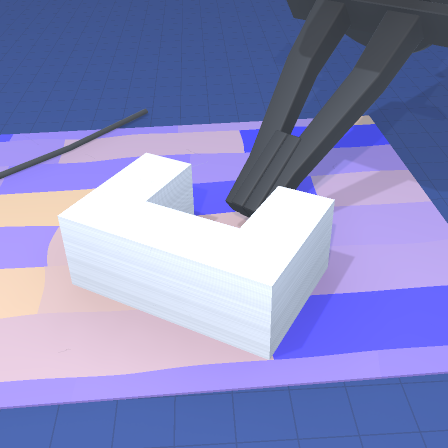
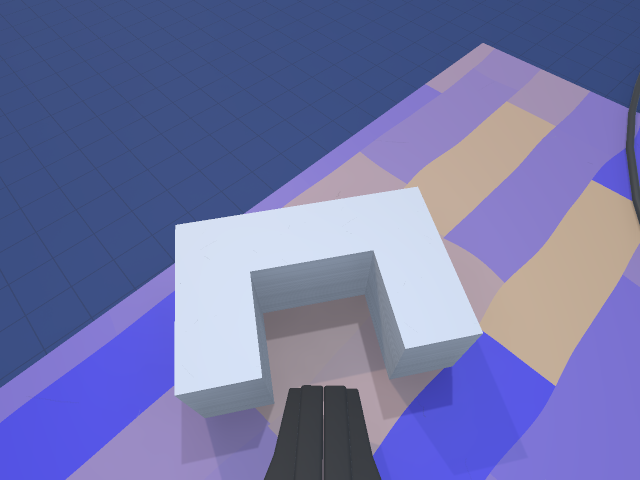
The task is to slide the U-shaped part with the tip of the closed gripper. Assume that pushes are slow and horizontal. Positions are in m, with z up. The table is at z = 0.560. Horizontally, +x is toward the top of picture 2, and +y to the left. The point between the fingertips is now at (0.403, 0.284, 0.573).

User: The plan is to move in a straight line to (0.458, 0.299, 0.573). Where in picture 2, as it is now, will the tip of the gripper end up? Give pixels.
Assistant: (287, 257)

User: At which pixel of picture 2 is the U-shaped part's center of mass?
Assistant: (314, 286)

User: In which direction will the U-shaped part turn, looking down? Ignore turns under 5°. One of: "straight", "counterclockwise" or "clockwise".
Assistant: clockwise
